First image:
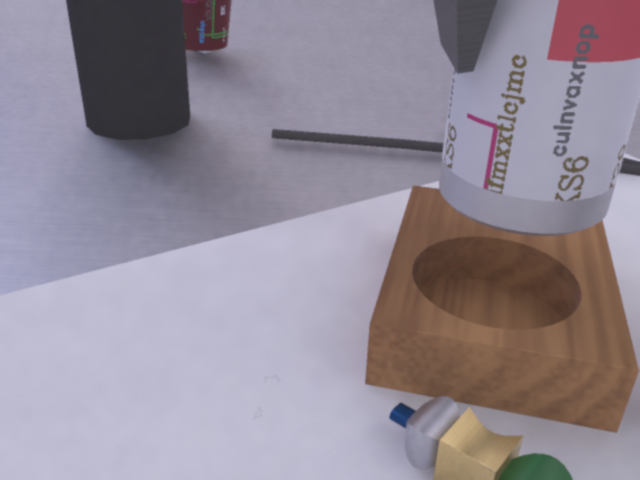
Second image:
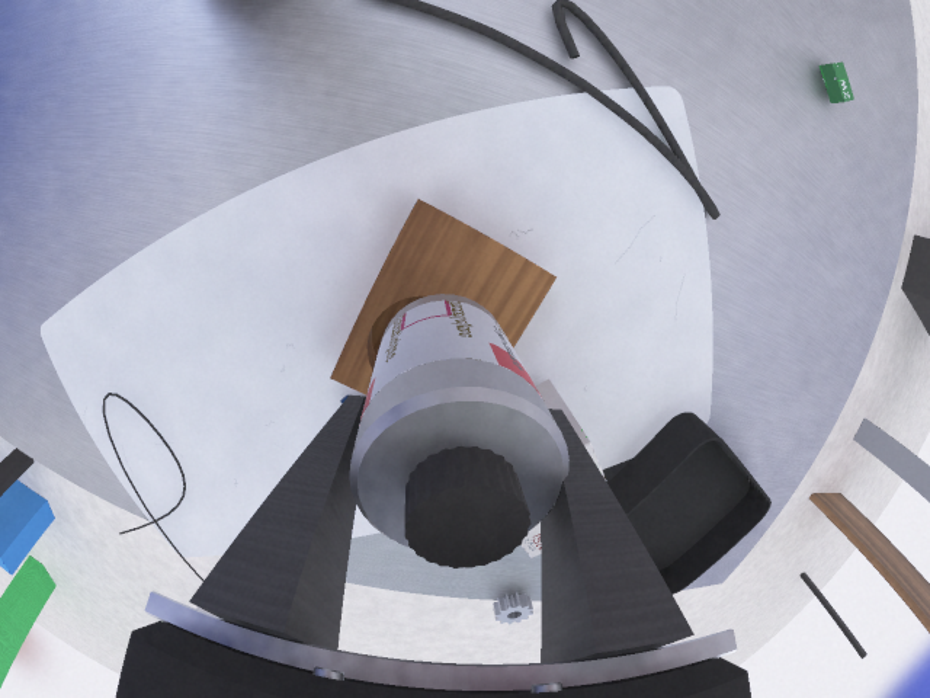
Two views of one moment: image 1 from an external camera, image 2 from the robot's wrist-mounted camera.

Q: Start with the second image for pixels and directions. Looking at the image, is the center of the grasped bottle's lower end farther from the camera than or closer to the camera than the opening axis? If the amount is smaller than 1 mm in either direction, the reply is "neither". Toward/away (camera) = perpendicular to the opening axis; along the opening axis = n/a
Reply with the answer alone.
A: Closer
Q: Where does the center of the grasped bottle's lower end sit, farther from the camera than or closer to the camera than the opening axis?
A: Closer
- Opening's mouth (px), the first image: [494, 278]
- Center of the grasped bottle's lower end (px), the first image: [520, 198]
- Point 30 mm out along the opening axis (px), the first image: [511, 191]
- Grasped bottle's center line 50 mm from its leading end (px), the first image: [553, 30]
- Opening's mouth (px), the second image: [422, 350]
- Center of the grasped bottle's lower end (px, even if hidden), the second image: [443, 354]
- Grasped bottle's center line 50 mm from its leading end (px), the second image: [452, 421]
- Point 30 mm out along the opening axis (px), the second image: [422, 379]
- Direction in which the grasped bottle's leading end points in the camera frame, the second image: [-0.10, -0.37, 0.93]
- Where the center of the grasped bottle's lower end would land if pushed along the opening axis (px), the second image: [440, 334]
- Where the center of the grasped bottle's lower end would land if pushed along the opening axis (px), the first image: [507, 262]
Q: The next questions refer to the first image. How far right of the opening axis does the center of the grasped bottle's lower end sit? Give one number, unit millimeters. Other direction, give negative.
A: 3
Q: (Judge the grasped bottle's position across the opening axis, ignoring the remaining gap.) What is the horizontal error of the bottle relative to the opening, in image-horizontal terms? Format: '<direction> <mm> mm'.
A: right 3 mm
